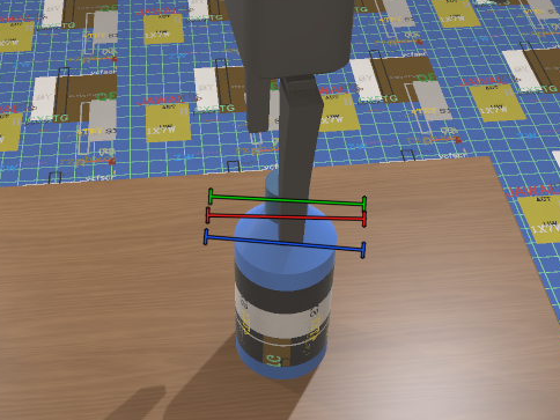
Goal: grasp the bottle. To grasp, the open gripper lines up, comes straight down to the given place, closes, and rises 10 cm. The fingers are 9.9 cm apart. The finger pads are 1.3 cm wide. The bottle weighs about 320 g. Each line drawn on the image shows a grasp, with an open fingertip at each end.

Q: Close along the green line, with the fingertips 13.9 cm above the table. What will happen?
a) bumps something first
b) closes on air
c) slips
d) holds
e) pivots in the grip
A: d
